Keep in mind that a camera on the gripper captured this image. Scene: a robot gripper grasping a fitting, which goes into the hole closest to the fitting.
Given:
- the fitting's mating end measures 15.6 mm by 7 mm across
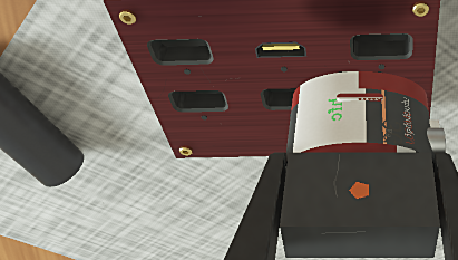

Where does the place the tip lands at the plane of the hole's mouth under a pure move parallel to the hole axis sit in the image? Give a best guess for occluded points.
x=359, y=48
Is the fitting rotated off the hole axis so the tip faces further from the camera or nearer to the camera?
further
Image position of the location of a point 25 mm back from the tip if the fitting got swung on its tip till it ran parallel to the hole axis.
x=359, y=148
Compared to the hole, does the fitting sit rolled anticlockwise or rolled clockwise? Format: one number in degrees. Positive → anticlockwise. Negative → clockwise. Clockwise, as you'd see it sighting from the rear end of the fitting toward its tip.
-2
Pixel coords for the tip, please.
x=359, y=79
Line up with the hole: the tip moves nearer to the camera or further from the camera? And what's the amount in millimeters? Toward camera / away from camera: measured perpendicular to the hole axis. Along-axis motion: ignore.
nearer, 0.3 mm
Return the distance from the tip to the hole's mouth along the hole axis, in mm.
13.4 mm
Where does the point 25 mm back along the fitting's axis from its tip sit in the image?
x=359, y=146
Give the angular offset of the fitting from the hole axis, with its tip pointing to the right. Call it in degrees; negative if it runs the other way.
0
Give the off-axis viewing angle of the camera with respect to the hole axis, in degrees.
42°
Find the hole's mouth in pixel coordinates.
x=381, y=47
